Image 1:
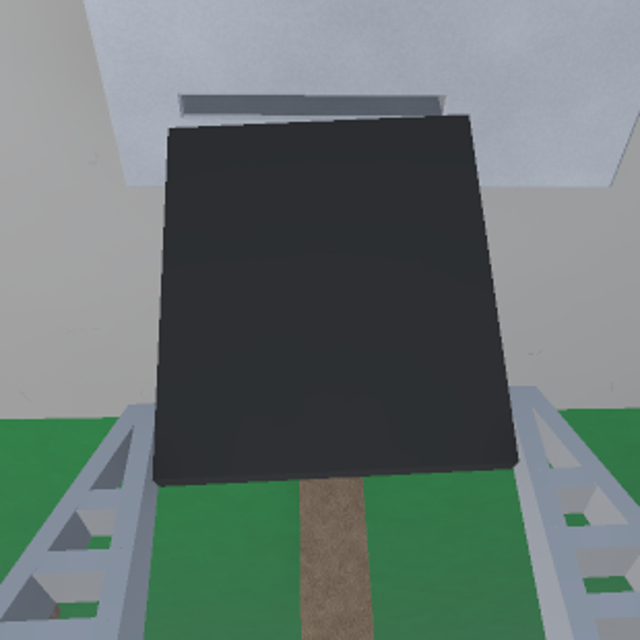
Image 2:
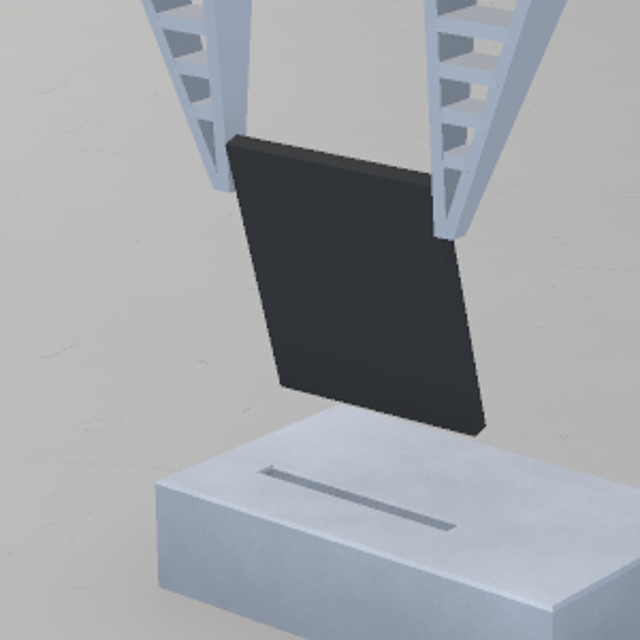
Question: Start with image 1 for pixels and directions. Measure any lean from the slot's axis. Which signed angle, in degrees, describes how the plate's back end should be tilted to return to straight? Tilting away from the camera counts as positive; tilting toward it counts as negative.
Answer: -17°
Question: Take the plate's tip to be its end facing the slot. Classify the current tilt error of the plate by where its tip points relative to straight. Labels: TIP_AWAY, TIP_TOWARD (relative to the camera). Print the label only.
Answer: TIP_TOWARD
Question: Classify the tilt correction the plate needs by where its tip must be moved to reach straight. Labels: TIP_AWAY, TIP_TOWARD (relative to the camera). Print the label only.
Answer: TIP_AWAY
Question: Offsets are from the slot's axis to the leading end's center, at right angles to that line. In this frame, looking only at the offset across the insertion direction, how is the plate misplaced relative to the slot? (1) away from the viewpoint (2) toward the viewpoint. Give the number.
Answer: 2
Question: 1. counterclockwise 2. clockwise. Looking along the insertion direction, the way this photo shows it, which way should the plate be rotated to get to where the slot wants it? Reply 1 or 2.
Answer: 2
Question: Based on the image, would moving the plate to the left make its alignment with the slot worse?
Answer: No
